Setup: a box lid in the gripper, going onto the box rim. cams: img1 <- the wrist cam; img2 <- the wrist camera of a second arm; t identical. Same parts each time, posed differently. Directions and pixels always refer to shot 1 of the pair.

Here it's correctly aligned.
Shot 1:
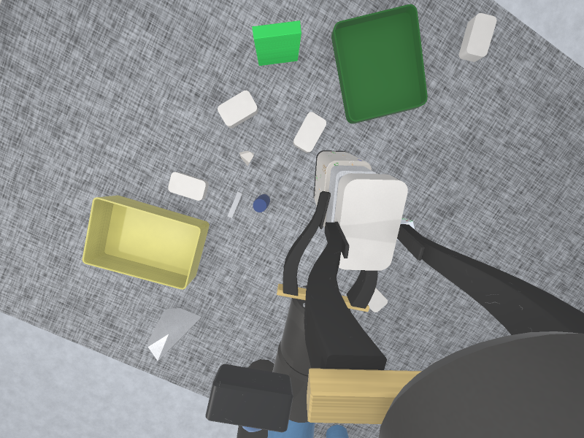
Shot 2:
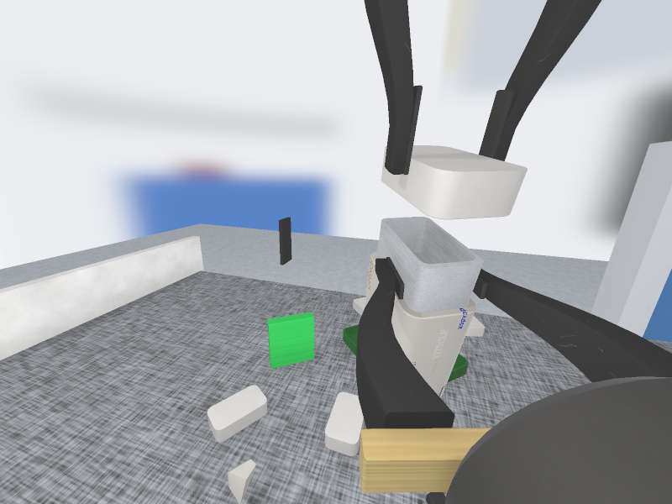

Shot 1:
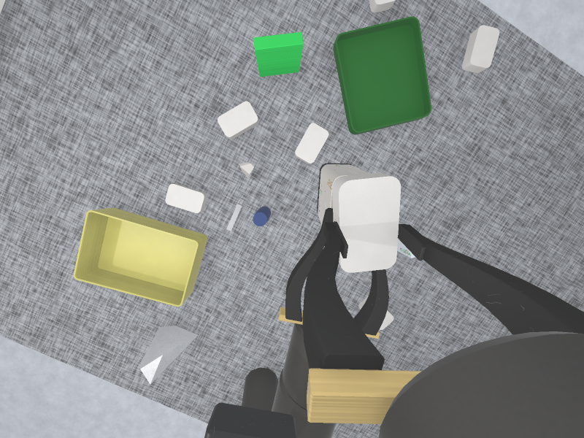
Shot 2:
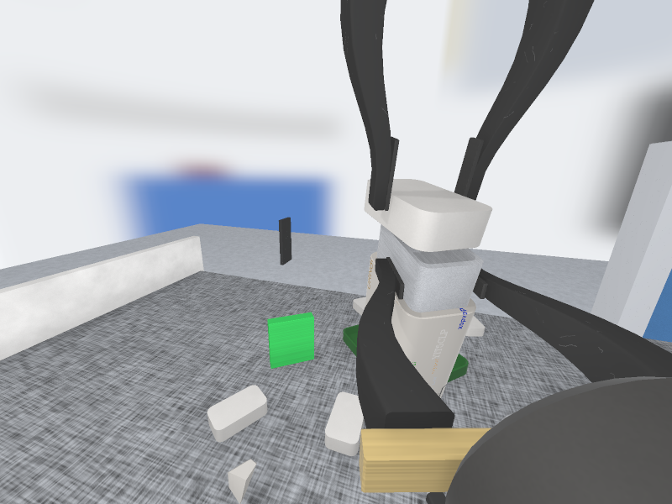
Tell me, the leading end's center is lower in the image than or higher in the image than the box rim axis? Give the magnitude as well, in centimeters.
Higher, 0.68 cm
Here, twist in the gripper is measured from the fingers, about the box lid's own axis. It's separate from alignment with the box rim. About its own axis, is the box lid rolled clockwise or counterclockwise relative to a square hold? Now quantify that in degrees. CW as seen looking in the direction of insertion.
Counterclockwise, 7.0 degrees
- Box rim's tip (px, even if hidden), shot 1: (361, 225)
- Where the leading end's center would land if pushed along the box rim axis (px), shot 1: (357, 216)

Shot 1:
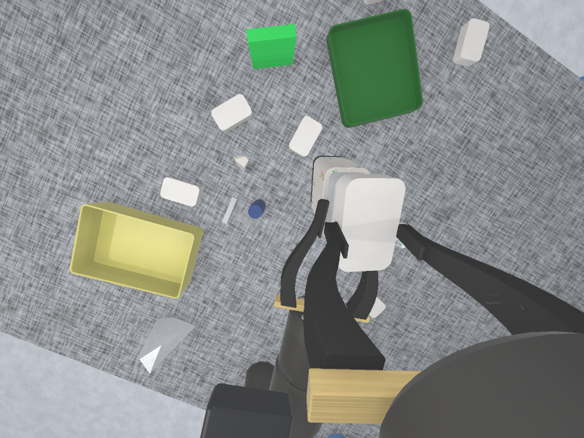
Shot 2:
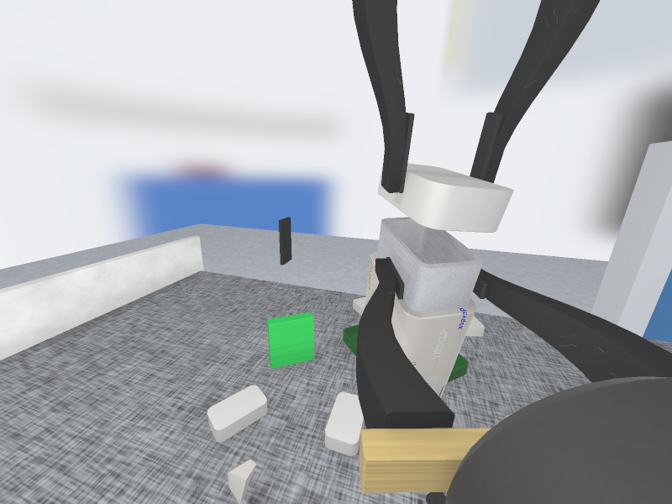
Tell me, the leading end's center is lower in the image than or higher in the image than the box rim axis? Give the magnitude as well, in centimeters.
Higher, 0.31 cm
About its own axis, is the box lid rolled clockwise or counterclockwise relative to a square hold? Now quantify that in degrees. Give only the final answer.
Counterclockwise, 0.2 degrees
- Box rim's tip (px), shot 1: (352, 215)
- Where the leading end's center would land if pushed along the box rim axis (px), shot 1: (352, 211)
